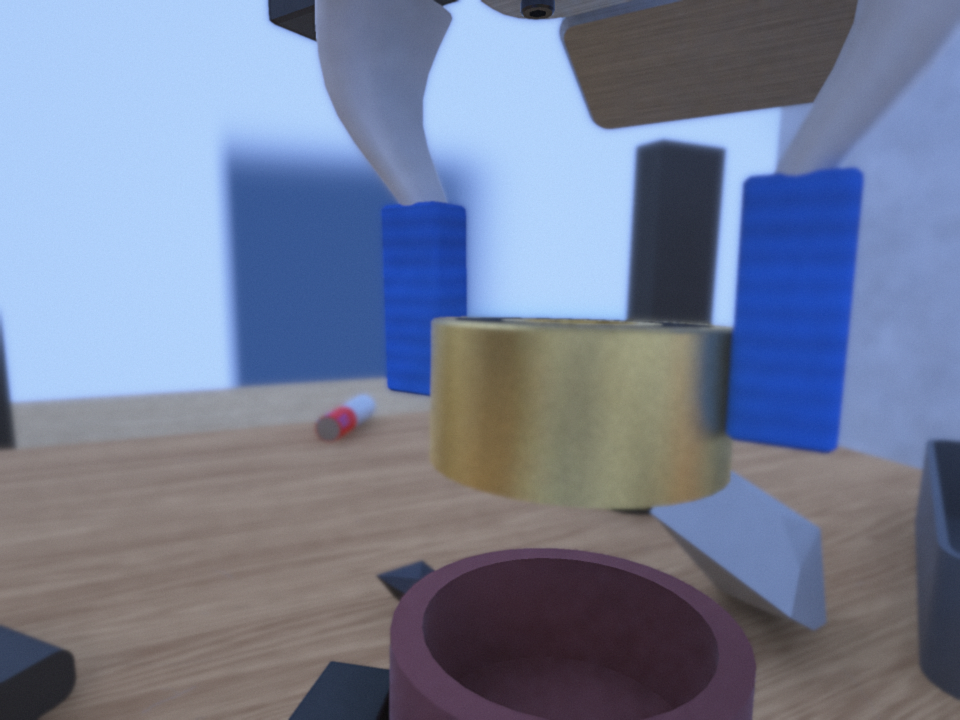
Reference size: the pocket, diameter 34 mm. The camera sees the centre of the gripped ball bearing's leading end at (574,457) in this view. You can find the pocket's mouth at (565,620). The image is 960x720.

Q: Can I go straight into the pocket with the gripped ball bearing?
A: Yes. It's lined up and straight, so slide it straight in.
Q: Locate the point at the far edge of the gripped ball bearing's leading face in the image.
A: (575,427)
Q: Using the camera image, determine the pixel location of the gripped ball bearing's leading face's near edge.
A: (572,506)
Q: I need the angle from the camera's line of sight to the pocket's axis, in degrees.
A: 60°
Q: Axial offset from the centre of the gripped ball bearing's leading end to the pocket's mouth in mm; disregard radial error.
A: 20 mm
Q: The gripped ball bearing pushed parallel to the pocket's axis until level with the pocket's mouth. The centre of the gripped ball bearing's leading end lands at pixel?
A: (567,621)
